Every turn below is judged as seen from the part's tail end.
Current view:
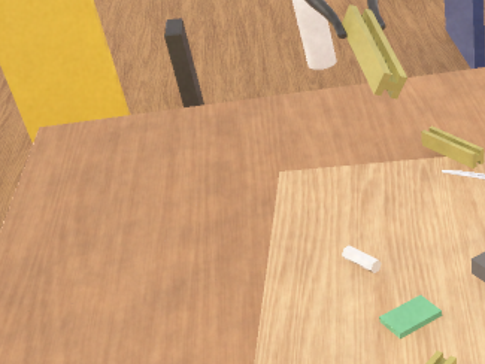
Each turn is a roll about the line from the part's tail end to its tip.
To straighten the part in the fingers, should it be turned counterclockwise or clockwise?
clockwise

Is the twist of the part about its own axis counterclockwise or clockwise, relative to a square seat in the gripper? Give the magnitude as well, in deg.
27 degrees counterclockwise
